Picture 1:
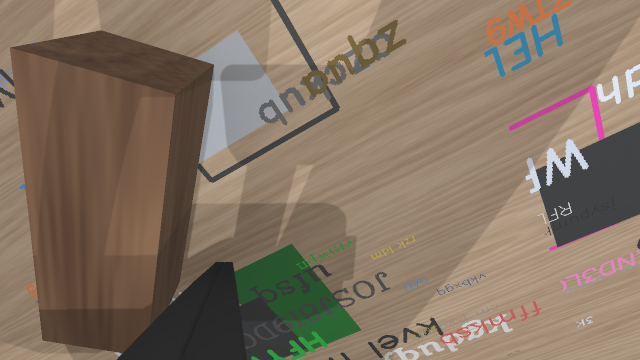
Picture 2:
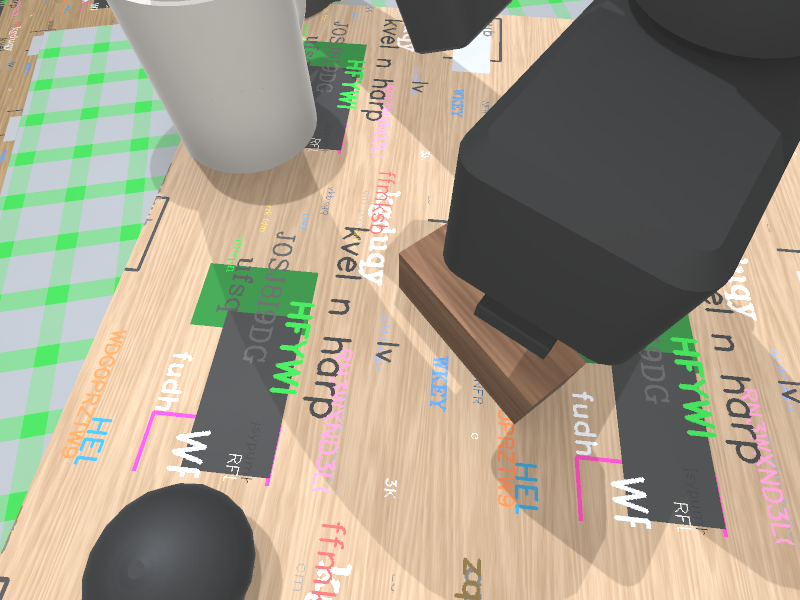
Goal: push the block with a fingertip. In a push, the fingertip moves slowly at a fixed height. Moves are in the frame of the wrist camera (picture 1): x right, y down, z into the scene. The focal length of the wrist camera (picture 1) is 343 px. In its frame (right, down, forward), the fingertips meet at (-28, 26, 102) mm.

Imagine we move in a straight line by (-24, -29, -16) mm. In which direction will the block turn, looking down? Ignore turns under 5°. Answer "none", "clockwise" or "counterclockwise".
counterclockwise
